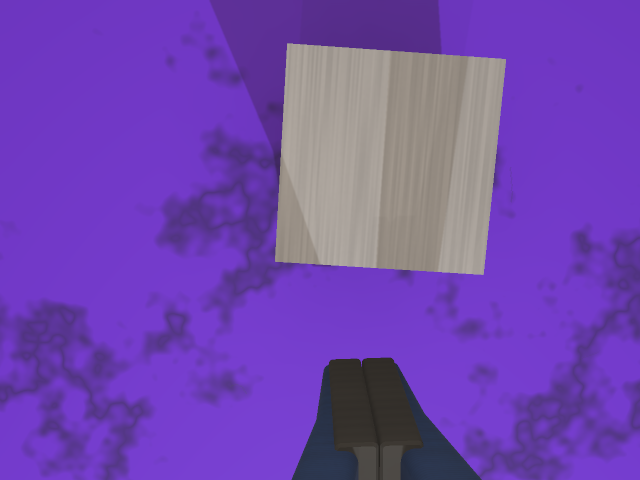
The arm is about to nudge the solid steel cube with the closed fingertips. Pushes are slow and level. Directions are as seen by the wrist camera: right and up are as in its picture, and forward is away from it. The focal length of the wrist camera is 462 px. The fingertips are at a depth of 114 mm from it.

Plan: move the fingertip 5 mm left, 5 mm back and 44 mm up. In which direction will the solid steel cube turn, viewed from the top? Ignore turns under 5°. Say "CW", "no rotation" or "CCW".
CW
